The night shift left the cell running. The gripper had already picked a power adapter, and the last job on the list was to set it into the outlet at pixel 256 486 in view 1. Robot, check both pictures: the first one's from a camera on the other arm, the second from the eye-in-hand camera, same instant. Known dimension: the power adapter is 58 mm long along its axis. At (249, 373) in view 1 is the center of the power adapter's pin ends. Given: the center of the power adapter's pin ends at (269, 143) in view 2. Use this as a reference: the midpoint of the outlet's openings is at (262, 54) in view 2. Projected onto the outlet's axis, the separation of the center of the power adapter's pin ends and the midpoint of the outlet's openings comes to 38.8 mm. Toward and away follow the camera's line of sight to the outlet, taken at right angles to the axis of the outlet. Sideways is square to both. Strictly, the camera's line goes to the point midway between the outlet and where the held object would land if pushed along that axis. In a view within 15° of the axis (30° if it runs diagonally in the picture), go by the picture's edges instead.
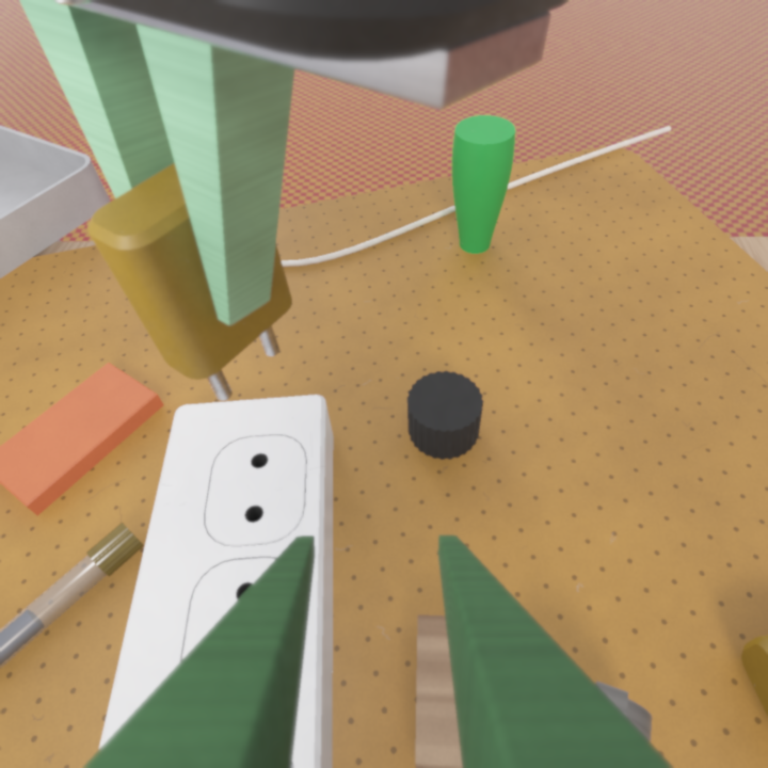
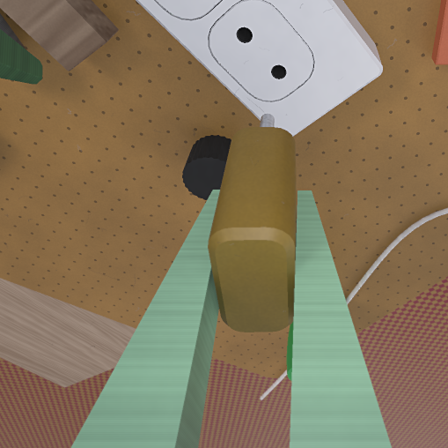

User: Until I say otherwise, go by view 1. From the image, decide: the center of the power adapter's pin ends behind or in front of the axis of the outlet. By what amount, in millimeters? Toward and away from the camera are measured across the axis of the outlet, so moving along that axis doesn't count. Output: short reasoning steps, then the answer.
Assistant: View 1: tip at (249, 373), outlet at (256, 486)
View 2: tip at (269, 143), outlet at (262, 54)
Let g be the gap along the axis, d the offset away from view 1's camera, and s the offset to the right in view 1
s ≈ 10.9 mm
In view 1 it looks 29.5 mm out along the axis: 0.53 g + 0.84 d - 0.05 s = 29.5
In view 2 it looks 8.6 mm across the axis (right is positive): 0.98 d - 0.2 s = 8.6
Solving: g = 39.3 mm, d = 11.0 mm
Answer: Behind, 11.0 mm
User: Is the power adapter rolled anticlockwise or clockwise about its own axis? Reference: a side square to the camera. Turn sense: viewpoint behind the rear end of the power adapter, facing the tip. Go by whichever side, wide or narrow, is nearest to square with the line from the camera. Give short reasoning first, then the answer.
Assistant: Across its tip, its midline runs from (219, 400) to (277, 347)
Square to the camera, that would run from (210, 388) to (288, 357)
So it's rolled about 28° anticlockwise
Answer: Anticlockwise
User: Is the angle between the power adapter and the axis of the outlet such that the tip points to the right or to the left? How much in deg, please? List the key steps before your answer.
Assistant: Tip at (249, 373)
50 mm back along its center line: (186, 223)
If it were straight, that would be at (193, 222)
The difference has a component of 7.0 px to the left
At about 4.82 px/mm, that's 7.0 / 4.82 = 1.5 mm
Its rear end leans asin(1.5 / 50) = 2° that way, so its tip points to the right
Answer: Right, 2°
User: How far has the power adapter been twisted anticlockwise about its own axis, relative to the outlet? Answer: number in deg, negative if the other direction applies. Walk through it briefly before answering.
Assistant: Across its tip, its midline runs from (219, 400) to (277, 347)
Matched to the outlet, that would run from (245, 405) to (253, 343)
So it's rolled about 40° clockwise
Answer: -40
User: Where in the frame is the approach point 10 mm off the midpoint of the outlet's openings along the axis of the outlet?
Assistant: (249, 470)
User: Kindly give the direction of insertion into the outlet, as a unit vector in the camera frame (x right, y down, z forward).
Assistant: [0.05, 0.63, 0.77]
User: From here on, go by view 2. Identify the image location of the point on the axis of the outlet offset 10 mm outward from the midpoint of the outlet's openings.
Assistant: (259, 65)
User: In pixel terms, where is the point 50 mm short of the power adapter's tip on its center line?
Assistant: (257, 260)
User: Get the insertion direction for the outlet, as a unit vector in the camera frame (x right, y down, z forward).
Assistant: [-0.01, -0.61, 0.79]
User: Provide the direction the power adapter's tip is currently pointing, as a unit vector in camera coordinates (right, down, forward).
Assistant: [-0.03, -0.60, 0.80]
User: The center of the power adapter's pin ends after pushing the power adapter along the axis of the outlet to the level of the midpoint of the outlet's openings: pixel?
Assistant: (276, 89)
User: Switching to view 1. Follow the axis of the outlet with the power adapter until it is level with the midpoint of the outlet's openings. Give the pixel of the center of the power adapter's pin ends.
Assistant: (277, 446)
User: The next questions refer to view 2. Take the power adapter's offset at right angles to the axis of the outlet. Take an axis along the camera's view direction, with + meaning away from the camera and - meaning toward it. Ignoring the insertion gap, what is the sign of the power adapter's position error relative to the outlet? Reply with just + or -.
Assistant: +
